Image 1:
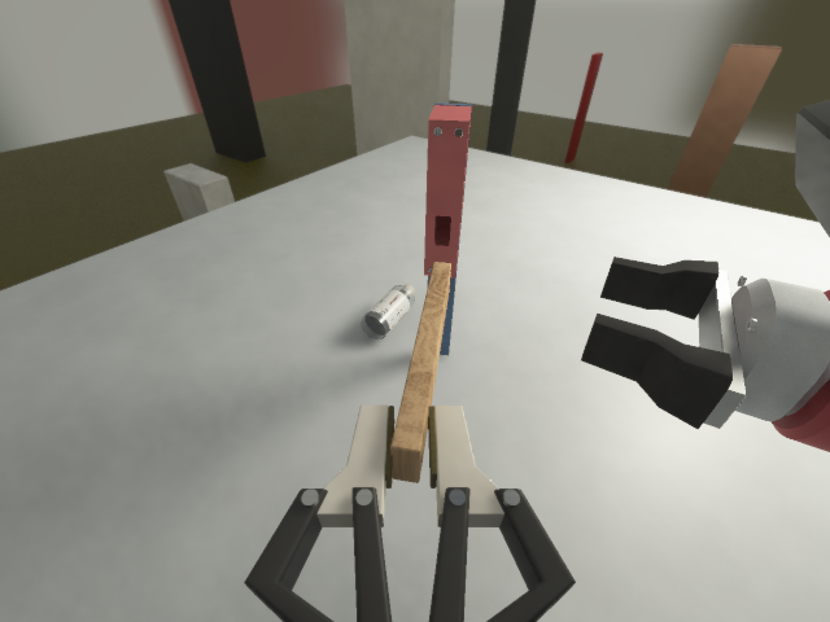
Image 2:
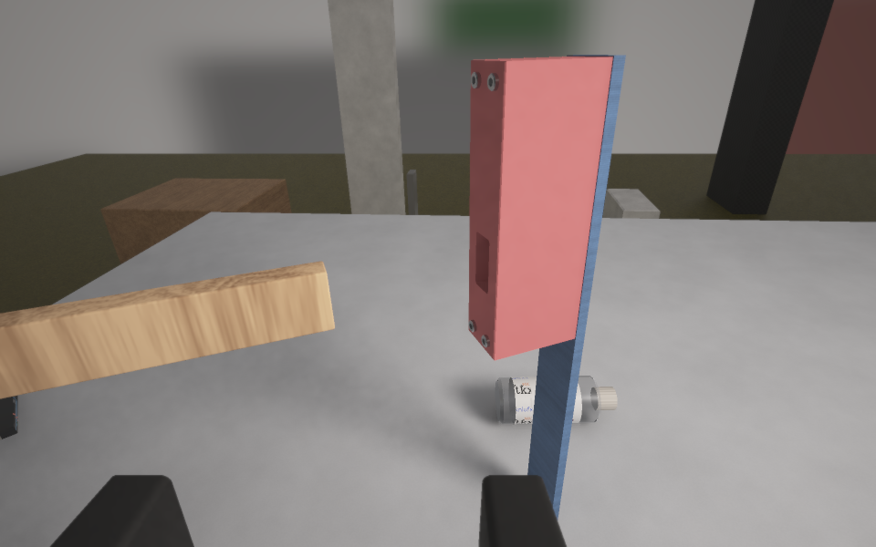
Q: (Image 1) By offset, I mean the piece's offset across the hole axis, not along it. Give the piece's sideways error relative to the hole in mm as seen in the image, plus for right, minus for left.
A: +3.7 mm
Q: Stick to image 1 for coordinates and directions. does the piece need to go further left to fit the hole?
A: yes
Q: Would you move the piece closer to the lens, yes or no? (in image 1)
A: No
